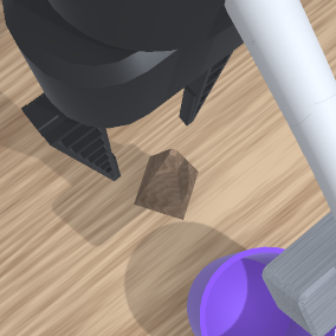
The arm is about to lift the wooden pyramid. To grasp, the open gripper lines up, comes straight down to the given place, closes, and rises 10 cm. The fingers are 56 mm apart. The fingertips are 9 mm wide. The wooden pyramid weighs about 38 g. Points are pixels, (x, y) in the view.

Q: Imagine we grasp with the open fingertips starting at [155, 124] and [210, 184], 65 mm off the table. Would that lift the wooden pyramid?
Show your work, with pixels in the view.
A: Way in: clear.
The fingers overlap it by 9 mm from their tips.
They meet a corner or a slope.
That's too steep for friction to hold.
Answer: No.
